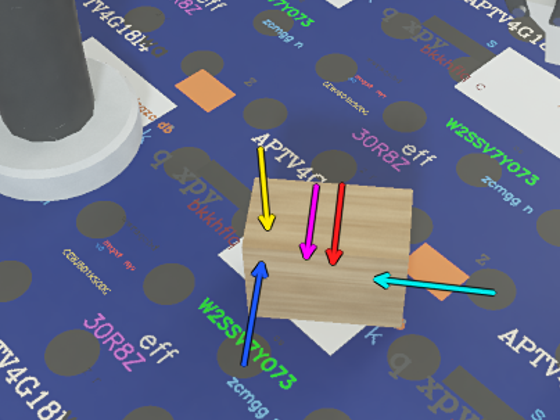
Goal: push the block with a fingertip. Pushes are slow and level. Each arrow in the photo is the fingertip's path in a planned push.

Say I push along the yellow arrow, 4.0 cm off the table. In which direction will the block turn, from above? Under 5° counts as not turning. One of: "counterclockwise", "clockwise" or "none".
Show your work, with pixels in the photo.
The push goes from (260, 148) to (267, 227).
In the photo, it goes mostly down.
The center of mass is at (329, 253). Projected to the push's height, it's at (329, 234).
The push's line passes left of the center of mass.
Pushing down, left of the center of mass, turns it counterclockwise.
Answer: counterclockwise
